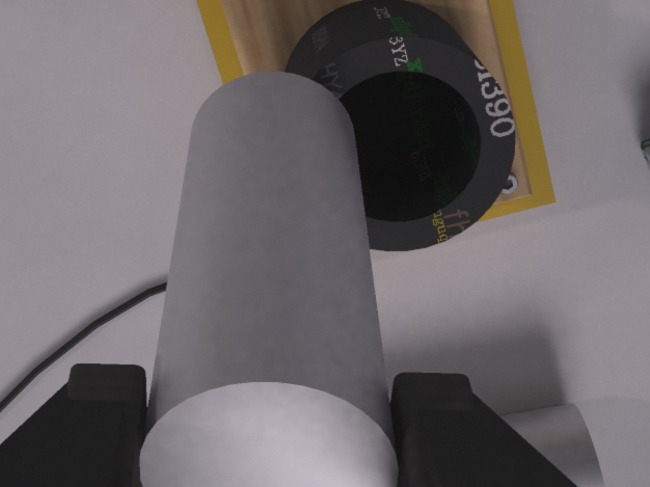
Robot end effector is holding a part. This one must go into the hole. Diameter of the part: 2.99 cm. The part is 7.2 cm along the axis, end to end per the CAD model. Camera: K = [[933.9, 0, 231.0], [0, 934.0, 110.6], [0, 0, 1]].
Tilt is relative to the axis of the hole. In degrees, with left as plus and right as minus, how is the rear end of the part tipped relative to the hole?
+3°
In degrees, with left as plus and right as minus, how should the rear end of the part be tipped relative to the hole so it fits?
-3°
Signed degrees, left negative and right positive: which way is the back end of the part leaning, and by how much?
-3°
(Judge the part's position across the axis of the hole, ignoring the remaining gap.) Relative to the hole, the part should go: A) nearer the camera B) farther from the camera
B
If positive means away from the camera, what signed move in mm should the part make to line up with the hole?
+9.1 mm
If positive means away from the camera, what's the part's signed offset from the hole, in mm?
-9.1 mm
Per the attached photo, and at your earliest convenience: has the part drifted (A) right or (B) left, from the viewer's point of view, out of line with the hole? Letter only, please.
B
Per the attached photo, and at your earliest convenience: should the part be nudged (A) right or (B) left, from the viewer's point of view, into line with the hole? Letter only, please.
A
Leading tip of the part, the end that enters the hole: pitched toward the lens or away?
Toward the lens
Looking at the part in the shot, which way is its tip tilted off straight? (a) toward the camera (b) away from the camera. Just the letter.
a
